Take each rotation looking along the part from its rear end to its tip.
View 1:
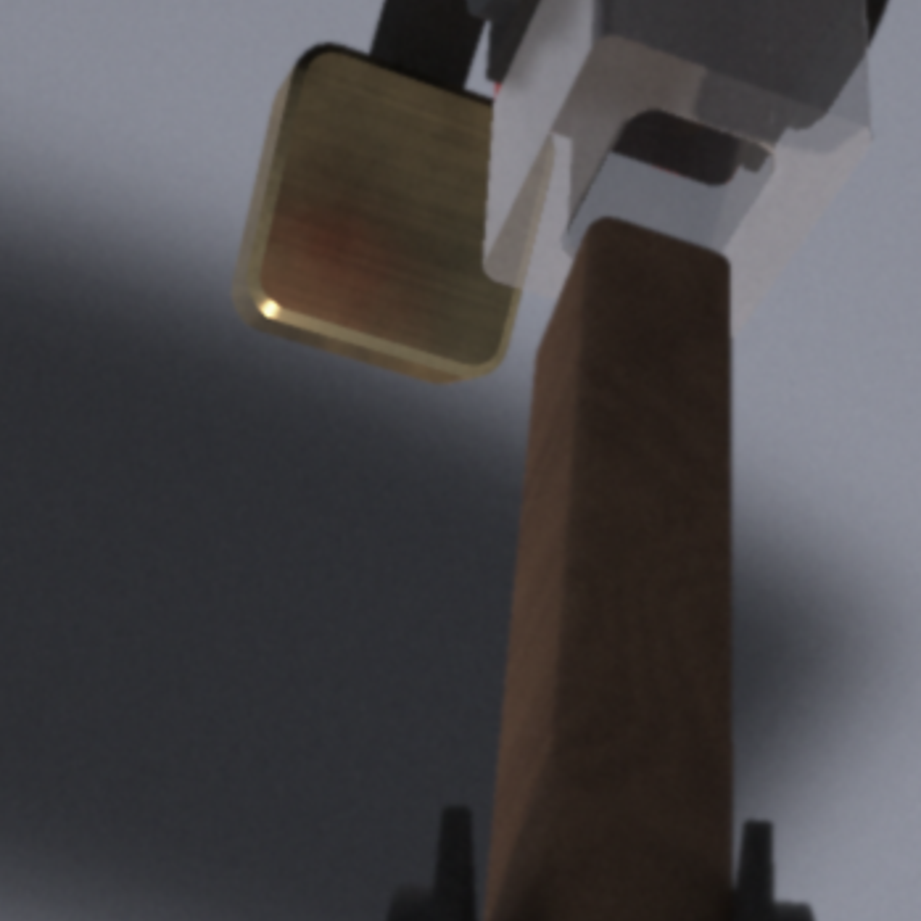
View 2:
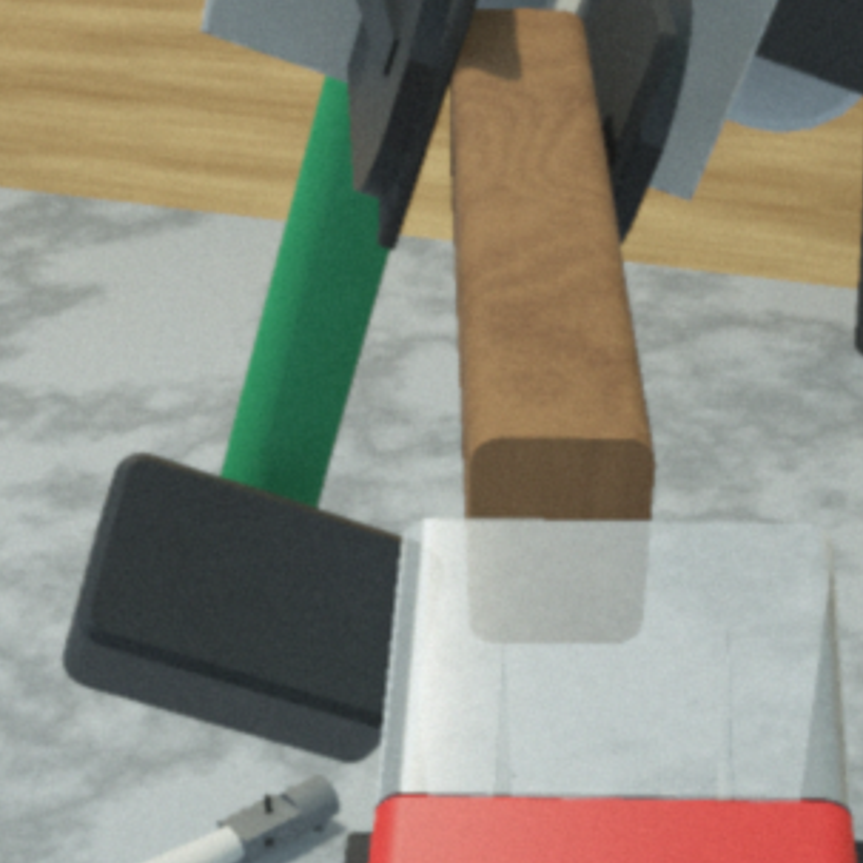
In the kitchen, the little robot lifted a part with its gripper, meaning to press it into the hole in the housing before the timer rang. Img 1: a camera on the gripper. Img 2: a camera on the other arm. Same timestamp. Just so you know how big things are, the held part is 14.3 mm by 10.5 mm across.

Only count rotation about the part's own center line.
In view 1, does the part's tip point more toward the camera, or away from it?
Away

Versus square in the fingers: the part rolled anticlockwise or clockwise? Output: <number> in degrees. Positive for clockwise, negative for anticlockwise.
18

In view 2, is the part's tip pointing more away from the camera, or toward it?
Toward
